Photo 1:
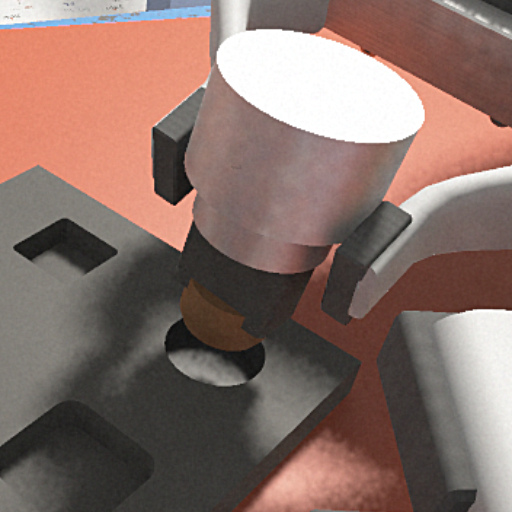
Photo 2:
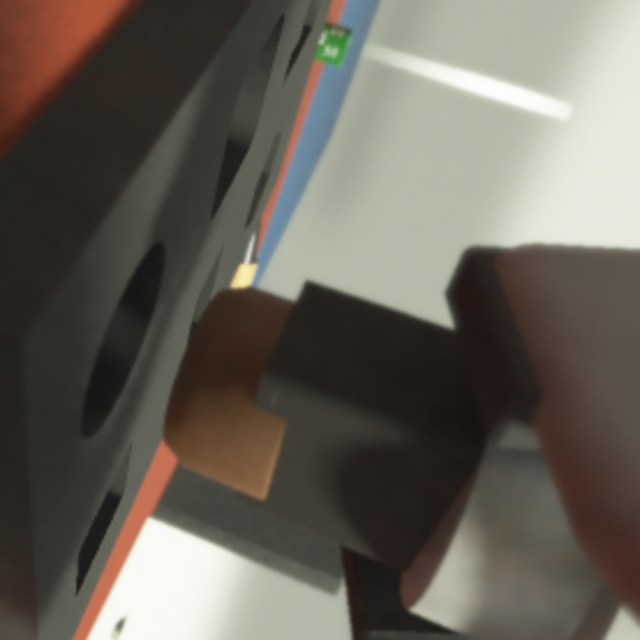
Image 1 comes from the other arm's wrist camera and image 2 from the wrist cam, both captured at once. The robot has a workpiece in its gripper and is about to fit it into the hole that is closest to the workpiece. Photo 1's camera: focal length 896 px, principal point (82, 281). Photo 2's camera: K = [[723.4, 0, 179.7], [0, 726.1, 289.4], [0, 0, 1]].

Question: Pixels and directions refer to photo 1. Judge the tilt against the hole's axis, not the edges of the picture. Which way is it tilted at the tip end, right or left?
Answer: left

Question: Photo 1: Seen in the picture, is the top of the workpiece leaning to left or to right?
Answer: right
